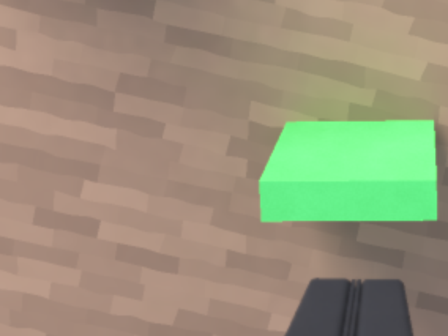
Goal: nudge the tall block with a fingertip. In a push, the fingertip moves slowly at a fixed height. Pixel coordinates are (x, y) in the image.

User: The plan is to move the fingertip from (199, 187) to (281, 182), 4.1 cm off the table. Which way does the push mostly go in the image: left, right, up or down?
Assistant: right

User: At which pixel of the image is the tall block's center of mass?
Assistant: (354, 166)

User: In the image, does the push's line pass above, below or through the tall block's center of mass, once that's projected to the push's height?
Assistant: Through it

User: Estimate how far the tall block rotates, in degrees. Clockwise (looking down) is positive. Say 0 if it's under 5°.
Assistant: 0
